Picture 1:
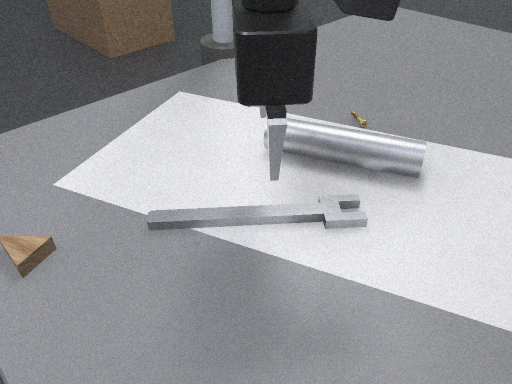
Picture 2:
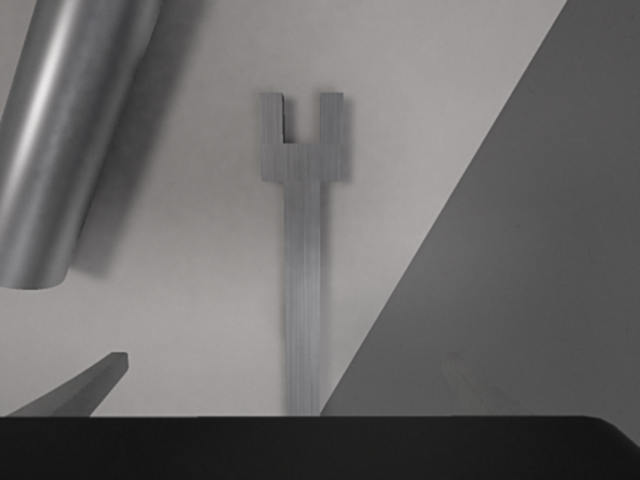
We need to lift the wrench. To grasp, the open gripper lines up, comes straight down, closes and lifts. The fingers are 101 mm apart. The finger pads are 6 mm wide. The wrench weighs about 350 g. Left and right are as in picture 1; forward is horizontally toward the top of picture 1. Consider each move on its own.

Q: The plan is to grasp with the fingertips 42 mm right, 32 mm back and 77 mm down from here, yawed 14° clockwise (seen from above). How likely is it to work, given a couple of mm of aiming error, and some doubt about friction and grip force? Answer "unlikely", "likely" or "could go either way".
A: unlikely

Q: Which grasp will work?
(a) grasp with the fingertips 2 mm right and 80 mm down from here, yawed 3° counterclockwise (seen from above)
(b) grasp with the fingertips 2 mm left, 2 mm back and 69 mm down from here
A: (a)
